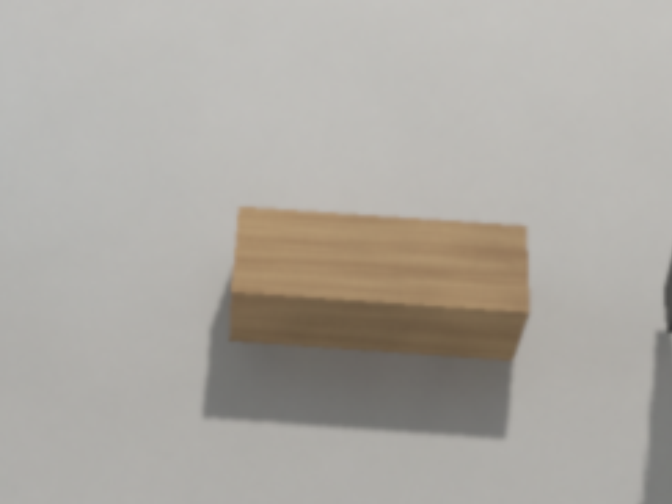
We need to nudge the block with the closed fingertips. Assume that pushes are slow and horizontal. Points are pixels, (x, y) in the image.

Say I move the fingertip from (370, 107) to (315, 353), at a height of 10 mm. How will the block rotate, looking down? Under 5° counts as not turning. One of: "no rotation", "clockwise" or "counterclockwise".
counterclockwise

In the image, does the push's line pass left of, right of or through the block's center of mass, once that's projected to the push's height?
Left of it

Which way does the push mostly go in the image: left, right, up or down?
down
